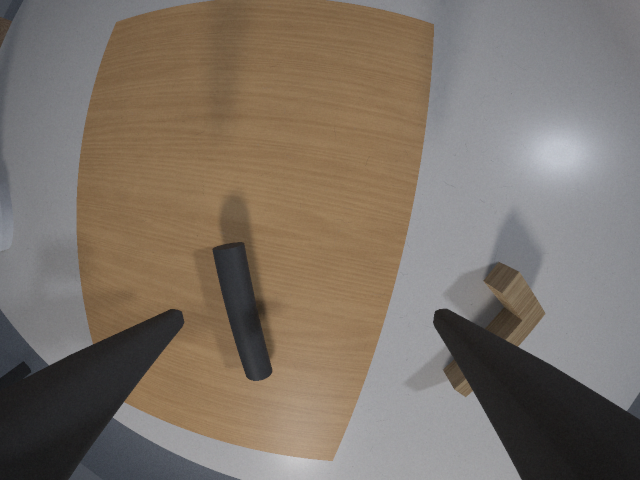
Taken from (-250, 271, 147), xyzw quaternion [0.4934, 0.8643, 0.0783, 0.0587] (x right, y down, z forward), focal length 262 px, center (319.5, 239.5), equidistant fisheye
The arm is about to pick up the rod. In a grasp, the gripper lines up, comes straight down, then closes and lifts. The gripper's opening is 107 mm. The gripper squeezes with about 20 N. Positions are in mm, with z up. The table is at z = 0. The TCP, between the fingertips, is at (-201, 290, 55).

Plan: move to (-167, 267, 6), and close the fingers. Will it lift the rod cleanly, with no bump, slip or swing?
Yes.

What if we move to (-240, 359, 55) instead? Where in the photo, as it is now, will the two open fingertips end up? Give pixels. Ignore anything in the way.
(368, 329) and (557, 303)

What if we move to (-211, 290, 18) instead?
(220, 273) and (418, 270)
